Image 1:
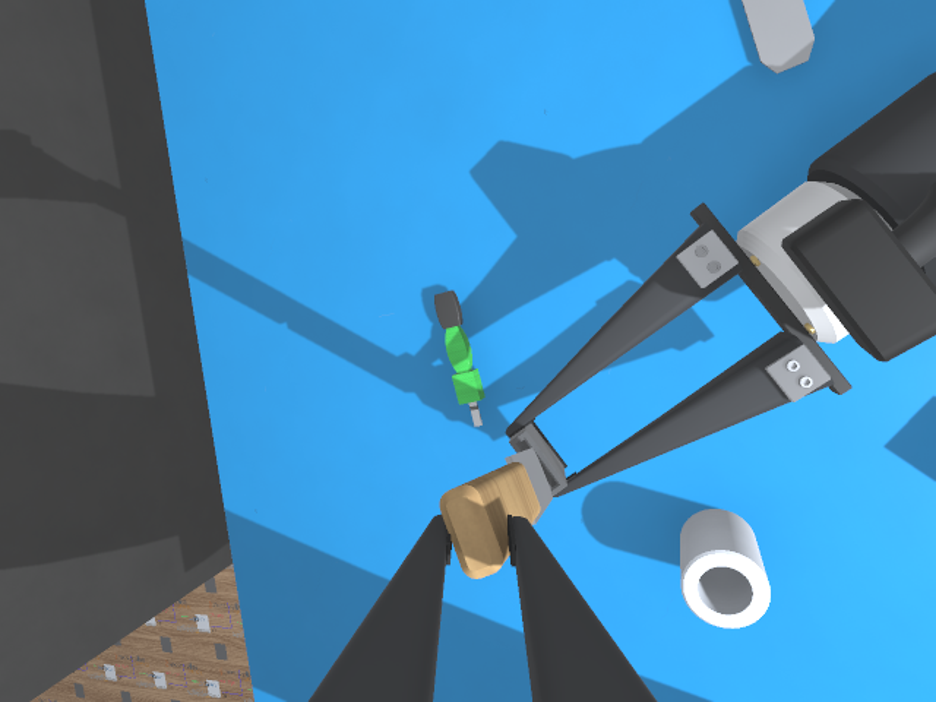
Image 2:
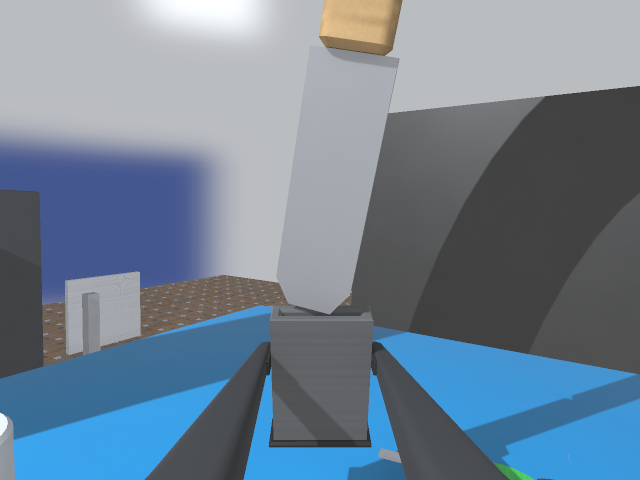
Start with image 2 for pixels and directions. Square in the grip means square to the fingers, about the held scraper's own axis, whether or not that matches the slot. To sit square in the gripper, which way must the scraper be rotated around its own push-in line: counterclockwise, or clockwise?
It must be rotated clockwise, by 23 degrees.
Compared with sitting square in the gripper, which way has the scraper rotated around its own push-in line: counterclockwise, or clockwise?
It has rotated counterclockwise, by 23 degrees.
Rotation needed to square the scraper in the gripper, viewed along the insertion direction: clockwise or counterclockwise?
Clockwise
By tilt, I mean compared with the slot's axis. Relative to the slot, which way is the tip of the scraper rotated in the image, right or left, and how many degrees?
Left, 9 degrees
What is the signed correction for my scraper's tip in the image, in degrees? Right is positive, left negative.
9°
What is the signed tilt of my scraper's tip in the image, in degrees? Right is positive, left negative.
-9°
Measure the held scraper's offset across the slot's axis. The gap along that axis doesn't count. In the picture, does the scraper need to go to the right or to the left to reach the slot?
It needs to go to the right.
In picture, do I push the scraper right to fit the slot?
Yes
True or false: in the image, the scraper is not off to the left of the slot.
False
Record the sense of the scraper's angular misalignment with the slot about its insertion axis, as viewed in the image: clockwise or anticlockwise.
clockwise
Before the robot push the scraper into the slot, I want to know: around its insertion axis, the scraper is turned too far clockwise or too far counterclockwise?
Too far clockwise
